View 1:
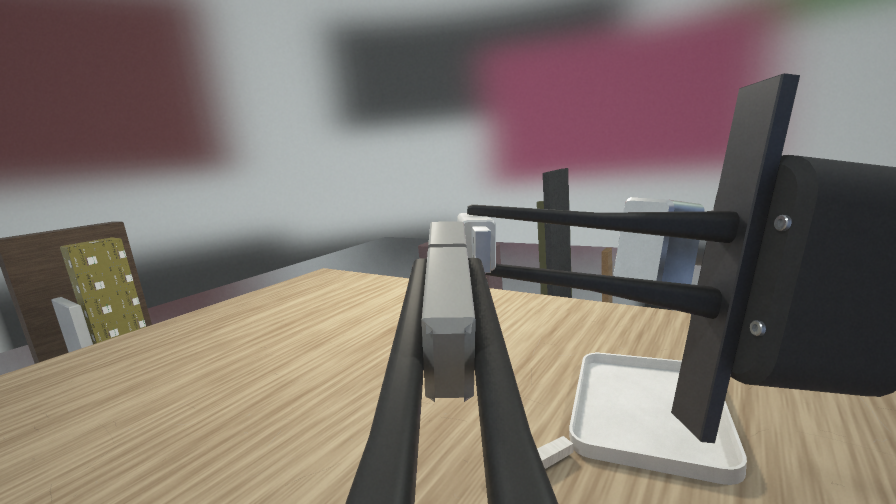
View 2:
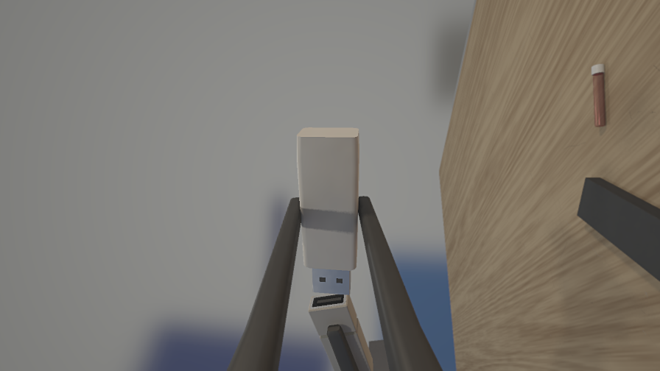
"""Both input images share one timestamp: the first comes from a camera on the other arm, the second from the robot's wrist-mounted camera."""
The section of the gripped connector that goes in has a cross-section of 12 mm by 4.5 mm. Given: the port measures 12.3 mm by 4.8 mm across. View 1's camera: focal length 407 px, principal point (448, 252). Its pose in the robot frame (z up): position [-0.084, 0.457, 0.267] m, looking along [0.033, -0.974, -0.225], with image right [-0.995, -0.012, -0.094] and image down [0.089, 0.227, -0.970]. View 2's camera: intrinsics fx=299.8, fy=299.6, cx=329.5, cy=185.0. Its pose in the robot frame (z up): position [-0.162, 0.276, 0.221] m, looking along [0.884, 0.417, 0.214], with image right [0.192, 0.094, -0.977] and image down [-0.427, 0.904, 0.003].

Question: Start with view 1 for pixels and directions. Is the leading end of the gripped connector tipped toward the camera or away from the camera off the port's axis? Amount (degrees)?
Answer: Toward, 15.8°

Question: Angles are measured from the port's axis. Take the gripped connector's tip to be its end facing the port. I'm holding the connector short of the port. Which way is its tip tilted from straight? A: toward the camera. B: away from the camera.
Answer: A

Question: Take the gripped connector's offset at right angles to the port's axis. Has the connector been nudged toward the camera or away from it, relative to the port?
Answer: Away from it

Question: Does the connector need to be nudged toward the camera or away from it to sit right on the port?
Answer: Toward it

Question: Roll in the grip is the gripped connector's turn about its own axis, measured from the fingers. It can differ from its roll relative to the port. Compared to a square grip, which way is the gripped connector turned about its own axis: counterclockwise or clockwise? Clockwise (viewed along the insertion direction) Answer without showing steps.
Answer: Clockwise

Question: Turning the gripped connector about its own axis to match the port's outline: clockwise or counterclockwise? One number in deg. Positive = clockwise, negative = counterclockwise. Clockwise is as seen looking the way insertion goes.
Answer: -0.3

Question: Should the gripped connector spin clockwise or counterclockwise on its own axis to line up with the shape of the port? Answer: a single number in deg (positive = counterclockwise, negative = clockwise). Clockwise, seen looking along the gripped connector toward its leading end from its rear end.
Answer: 0.3

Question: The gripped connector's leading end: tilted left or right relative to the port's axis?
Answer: Right

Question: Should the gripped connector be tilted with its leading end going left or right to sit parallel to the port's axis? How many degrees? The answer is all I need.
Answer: Left, 2.3°

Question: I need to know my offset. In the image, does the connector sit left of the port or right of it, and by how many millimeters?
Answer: Right of it, 9.0 mm

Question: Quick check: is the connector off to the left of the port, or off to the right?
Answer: It's off to the right.
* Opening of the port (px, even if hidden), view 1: (447, 251)
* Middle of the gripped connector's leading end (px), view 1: (482, 252)
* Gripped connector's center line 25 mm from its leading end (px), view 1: (475, 240)
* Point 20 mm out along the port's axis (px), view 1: (447, 221)
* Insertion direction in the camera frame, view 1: [0.01, 0.42, -0.91]
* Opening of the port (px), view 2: (328, 300)
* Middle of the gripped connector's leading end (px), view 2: (332, 289)
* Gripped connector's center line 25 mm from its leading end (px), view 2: (330, 222)
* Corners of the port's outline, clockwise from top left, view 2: (313, 297), (344, 293), (343, 303), (311, 307)
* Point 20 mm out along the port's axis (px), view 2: (311, 258)
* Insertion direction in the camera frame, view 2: [0.29, 0.88, 0.36]
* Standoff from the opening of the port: 13.6 mm
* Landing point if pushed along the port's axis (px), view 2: (343, 319)
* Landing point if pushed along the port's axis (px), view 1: (487, 275)

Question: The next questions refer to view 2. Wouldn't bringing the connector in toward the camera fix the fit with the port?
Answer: No
